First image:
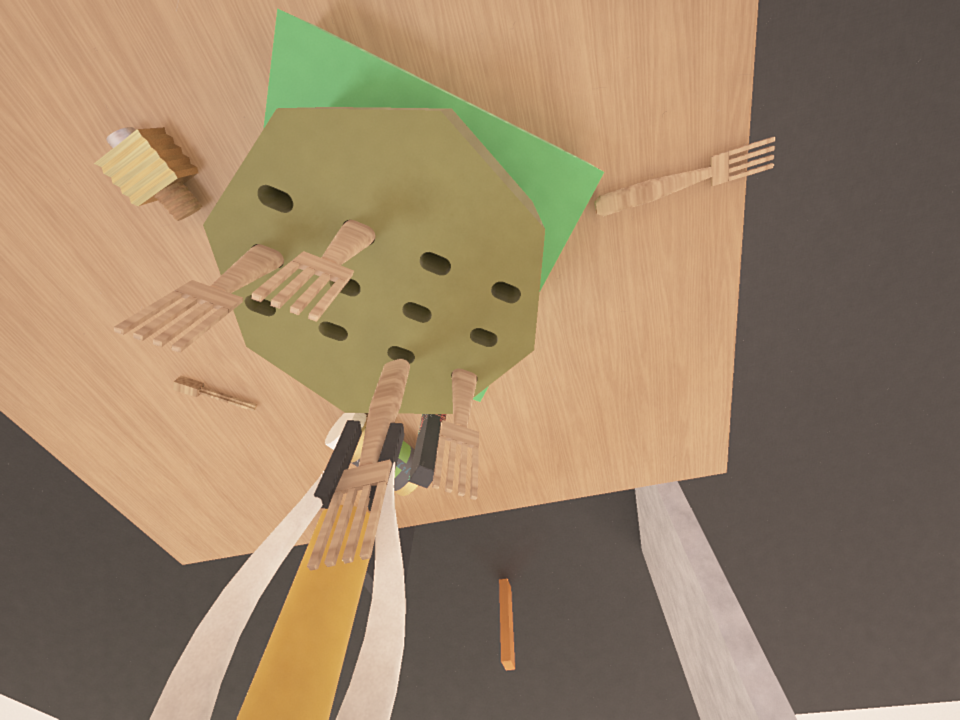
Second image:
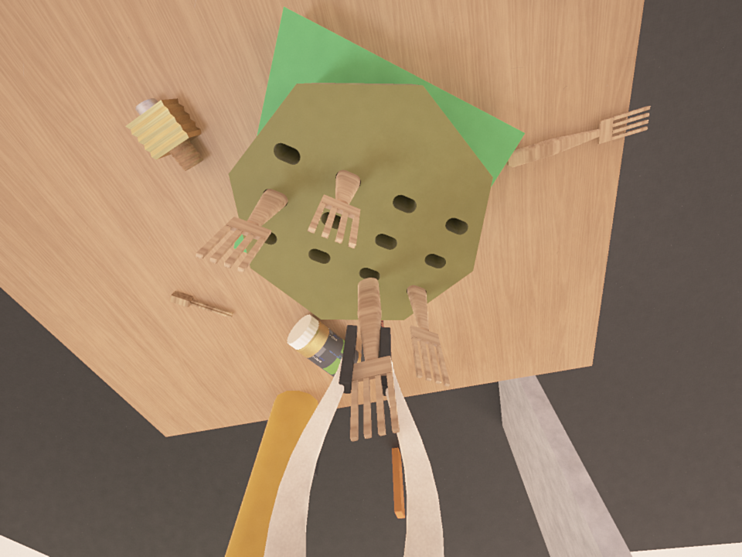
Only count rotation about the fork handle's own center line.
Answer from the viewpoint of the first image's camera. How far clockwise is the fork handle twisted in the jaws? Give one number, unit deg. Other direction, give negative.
-18

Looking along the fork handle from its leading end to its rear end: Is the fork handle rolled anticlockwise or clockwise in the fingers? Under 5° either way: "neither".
Clockwise

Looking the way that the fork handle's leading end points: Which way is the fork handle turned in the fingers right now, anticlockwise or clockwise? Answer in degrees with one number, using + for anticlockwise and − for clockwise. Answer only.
18
